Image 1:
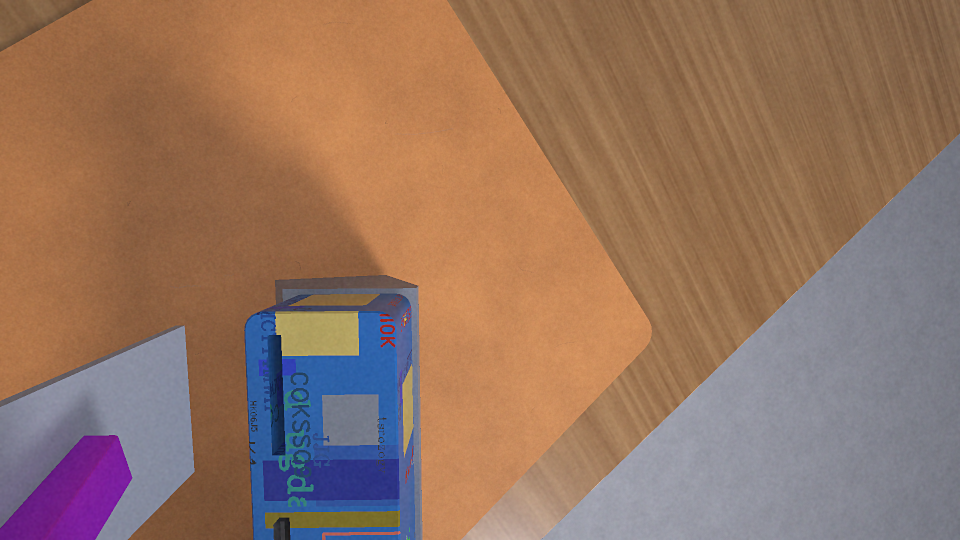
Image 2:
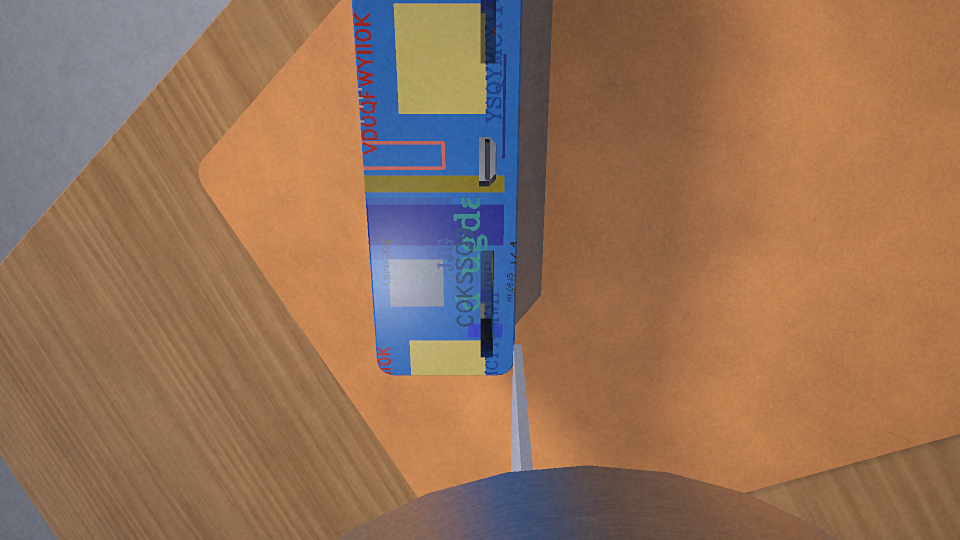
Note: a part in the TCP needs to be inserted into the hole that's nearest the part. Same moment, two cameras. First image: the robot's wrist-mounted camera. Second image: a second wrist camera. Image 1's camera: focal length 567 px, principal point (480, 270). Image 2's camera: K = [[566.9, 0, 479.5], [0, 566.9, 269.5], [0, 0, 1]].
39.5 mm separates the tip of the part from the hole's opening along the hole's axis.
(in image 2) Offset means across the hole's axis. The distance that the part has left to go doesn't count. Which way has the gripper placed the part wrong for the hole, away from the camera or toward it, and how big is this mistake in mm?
Away from the camera, 12 mm.
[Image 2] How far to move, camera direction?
12 mm toward the camera.
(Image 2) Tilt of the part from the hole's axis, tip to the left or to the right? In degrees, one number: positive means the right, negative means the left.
1.5
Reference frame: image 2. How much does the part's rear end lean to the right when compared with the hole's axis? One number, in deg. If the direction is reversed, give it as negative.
-1.5
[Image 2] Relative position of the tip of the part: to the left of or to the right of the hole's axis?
Right
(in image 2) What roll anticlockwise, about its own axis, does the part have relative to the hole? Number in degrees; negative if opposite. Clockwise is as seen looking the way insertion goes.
0.0
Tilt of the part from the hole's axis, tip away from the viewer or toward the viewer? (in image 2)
Away
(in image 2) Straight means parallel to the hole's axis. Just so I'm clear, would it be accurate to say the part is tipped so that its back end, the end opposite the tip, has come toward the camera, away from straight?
Yes
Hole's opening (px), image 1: (276, 395)
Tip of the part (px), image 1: (185, 399)
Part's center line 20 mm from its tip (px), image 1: (138, 433)
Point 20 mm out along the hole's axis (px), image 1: (250, 418)
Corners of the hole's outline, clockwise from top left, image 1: (267, 335), (281, 335), (285, 455), (272, 455)
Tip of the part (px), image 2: (516, 405)
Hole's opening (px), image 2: (487, 305)
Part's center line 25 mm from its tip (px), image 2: (519, 465)
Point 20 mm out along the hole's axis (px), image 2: (487, 333)
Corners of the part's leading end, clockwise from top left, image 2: (513, 344), (521, 344), (518, 462), (510, 461)
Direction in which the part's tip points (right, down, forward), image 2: [0.03, -0.31, 0.95]
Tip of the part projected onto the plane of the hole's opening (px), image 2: (508, 338)
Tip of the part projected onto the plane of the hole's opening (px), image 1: (251, 359)
